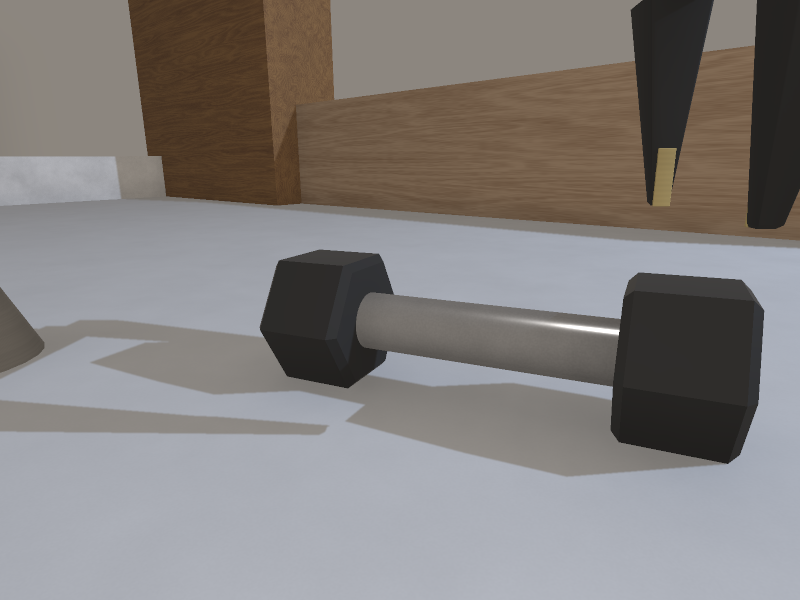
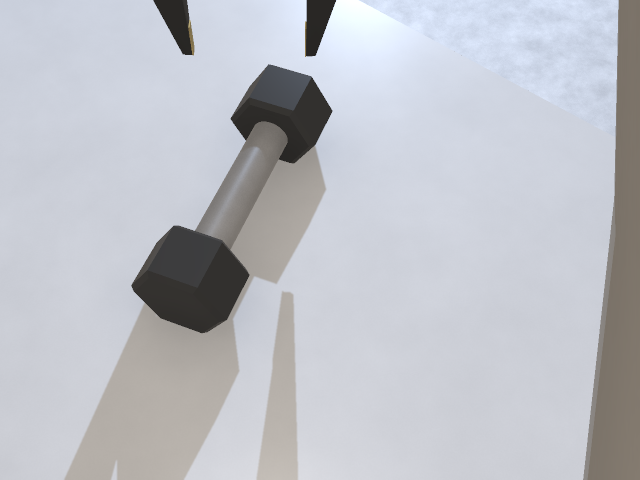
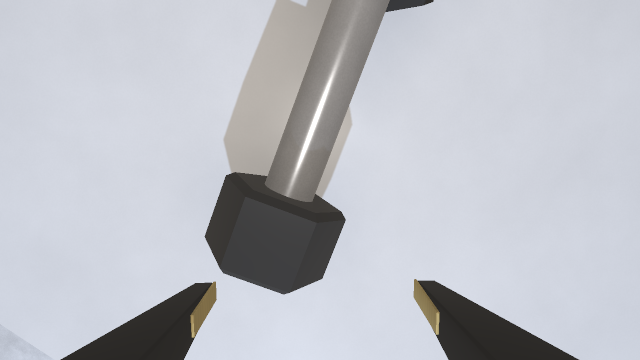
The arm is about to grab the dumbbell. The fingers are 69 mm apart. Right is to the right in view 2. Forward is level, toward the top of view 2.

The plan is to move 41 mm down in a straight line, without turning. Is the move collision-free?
No.
